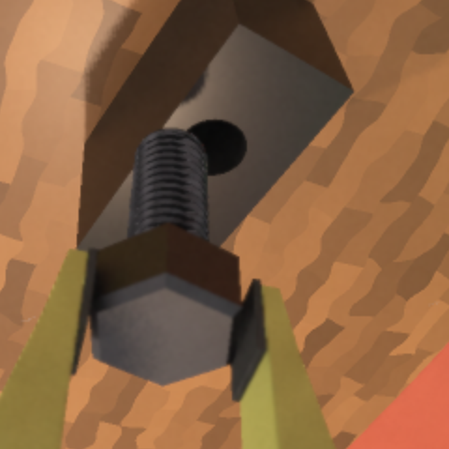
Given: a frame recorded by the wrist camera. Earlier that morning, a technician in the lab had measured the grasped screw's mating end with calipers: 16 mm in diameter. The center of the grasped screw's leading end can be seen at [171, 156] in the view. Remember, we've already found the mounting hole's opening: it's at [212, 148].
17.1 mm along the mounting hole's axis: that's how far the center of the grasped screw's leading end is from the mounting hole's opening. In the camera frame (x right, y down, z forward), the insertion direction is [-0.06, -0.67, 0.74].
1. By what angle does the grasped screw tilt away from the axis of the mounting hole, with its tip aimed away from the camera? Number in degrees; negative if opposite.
1
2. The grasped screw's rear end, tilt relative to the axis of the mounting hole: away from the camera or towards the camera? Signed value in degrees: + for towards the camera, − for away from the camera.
1
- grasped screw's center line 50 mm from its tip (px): [164, 327]
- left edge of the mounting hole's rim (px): [178, 152]
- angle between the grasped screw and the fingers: 0°
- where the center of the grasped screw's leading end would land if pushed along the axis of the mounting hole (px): [168, 113]
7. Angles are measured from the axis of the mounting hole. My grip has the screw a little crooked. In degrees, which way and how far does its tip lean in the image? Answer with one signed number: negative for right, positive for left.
-4°
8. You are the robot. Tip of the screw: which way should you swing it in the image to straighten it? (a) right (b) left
b
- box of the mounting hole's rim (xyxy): [178, 119, 247, 175]
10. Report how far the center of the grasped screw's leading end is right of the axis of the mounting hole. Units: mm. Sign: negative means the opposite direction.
-10
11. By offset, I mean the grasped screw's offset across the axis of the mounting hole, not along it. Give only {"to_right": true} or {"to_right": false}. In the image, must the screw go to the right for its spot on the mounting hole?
{"to_right": true}
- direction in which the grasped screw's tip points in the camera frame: [0.01, -0.66, 0.75]
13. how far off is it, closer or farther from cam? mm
closer, 12 mm
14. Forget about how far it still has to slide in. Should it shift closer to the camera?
No
